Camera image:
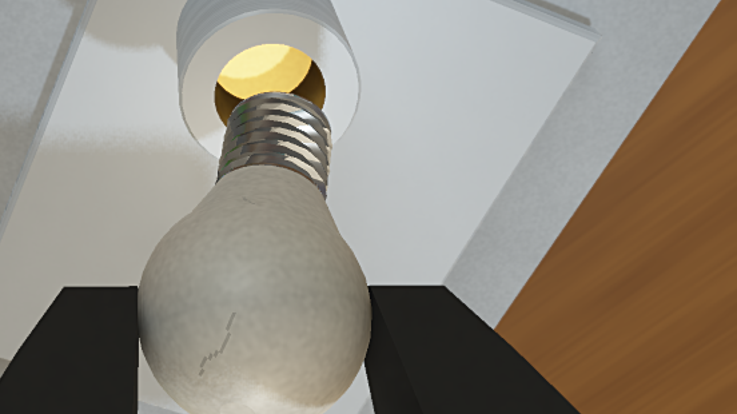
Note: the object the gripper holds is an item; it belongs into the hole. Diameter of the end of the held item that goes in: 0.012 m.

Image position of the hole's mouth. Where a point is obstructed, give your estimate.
(269, 95)
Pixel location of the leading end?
(279, 128)
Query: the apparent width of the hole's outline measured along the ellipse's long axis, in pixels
112 px
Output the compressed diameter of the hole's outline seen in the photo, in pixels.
99 px
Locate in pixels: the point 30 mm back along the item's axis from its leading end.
(246, 351)
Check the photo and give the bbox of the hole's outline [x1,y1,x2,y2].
[214, 44, 325, 144]
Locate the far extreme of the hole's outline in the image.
(280, 142)
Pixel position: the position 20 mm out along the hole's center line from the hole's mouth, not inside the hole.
(289, 179)
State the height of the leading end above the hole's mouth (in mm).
10.6 mm
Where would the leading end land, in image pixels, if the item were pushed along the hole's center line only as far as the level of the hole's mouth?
(270, 87)
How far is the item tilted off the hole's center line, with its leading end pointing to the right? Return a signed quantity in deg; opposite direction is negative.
14.2
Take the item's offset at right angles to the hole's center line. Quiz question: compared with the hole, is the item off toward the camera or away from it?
Toward it
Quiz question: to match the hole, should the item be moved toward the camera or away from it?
Away from it
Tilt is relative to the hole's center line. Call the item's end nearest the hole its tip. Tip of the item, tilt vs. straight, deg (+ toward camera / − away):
12.1°
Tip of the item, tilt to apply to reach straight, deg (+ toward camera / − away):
-12.1°
